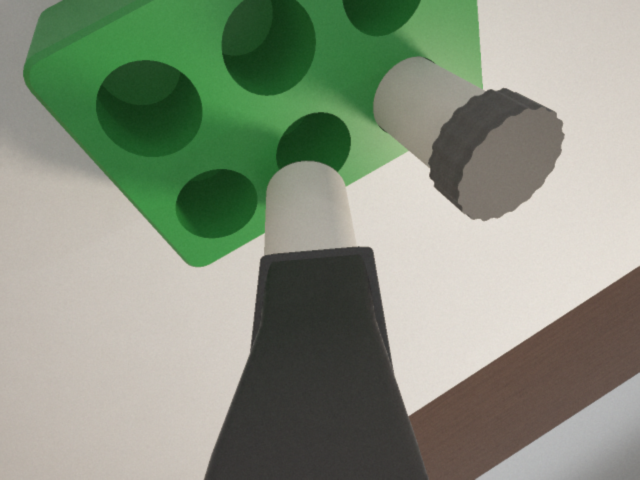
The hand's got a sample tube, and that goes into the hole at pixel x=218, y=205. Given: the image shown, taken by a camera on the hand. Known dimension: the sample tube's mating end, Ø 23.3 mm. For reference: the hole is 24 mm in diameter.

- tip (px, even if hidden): (306, 193)
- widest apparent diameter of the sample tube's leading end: 71 px
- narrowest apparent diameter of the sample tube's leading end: 58 px
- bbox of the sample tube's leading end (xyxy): [270, 162, 341, 221]
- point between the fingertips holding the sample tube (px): (327, 331)
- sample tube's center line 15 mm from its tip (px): (308, 226)
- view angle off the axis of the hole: 35°
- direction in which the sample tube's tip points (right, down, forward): [-0.07, -0.67, 0.74]
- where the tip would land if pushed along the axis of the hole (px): (296, 179)
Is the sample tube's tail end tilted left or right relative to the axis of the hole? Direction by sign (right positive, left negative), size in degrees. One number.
-18
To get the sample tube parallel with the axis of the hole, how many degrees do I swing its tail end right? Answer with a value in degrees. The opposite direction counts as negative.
18
